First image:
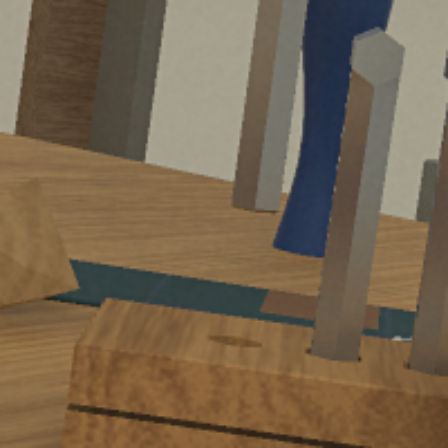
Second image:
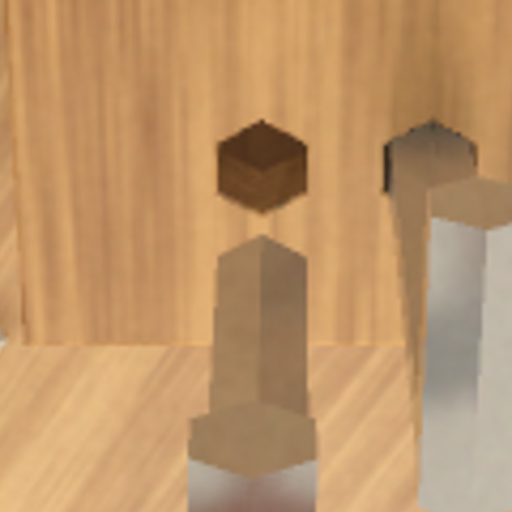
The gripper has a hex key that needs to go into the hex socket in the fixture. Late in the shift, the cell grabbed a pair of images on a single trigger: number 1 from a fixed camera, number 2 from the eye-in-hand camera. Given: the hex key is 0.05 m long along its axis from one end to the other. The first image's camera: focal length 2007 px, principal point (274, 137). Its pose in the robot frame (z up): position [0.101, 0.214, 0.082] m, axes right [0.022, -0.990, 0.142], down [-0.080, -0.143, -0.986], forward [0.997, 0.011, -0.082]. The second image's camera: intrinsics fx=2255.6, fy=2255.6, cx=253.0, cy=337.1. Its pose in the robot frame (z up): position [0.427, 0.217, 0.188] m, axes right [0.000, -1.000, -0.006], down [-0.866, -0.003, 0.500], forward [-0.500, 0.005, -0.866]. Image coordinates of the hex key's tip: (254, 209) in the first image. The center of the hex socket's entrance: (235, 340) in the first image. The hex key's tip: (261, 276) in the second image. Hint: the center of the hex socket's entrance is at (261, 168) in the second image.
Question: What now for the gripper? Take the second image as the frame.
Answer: It's lined up and straight, so push it straight in.
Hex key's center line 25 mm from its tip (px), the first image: (281, 13)
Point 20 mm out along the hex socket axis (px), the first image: (258, 185)
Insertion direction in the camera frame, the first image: [-0.14, 0.99, 0.08]
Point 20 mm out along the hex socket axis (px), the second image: (260, 297)
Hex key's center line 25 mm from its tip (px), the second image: (257, 476)
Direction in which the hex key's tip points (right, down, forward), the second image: [0.01, -0.50, 0.87]
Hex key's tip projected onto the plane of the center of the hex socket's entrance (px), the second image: (262, 168)
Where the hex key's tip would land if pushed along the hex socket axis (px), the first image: (236, 340)
